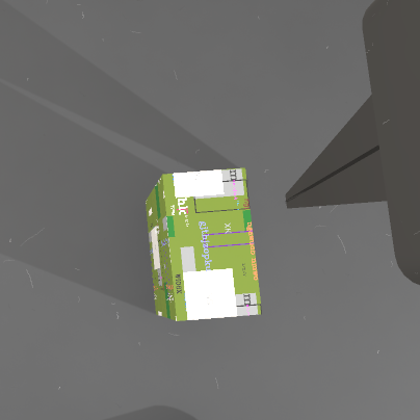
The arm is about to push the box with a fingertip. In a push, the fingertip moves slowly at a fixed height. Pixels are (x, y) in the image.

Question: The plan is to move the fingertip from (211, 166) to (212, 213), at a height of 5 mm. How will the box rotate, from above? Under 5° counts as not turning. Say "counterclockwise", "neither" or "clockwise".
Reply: clockwise
